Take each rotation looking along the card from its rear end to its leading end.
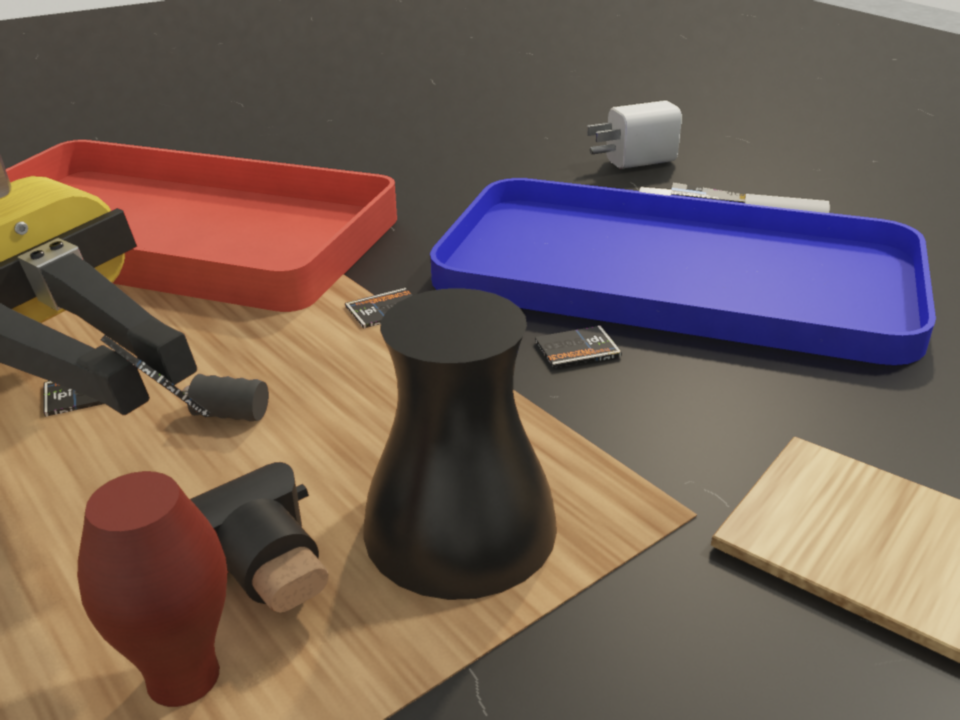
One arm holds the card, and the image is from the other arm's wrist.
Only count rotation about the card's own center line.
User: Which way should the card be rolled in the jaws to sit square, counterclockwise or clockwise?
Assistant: counterclockwise
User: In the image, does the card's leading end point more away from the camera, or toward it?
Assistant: toward
